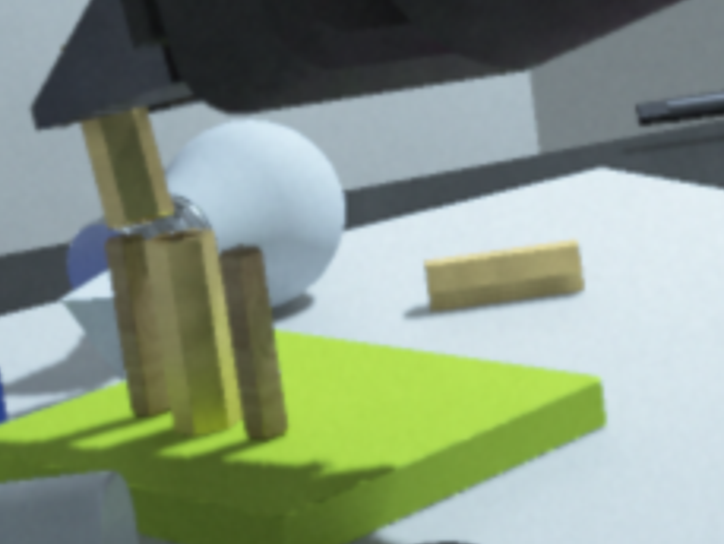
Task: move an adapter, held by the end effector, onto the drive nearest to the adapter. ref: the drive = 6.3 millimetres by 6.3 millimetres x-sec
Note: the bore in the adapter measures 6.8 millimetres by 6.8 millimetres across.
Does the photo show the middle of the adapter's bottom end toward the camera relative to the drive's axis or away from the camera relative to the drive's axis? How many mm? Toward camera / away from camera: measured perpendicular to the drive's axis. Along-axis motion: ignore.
Unclear from this view: somewhere between 11 mm toward and 3 mm away. I'd look again from closer, or from another side.
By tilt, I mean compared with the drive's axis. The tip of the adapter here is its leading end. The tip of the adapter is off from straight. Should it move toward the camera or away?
away
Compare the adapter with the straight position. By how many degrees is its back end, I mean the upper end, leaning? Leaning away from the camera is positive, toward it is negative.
+15°
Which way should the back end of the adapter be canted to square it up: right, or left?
It should be canted right.
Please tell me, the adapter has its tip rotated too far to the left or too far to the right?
Too far to the right.
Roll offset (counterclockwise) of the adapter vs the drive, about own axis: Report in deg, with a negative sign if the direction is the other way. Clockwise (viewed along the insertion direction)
0
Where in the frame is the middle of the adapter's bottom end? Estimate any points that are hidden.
[141, 221]
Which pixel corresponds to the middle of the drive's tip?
[124, 235]
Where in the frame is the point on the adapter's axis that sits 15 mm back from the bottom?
[122, 150]
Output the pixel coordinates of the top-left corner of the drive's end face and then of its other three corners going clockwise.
[106, 237], [127, 231], [142, 232], [121, 239]
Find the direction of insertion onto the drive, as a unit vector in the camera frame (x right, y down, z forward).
[0.12, 0.98, 0.15]
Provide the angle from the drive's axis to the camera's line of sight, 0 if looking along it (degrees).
79 degrees
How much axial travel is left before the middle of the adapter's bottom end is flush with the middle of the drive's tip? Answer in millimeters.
2 mm
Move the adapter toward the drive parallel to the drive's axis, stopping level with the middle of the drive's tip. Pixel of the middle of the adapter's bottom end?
[143, 231]
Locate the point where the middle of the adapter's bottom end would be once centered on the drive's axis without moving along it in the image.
[122, 225]
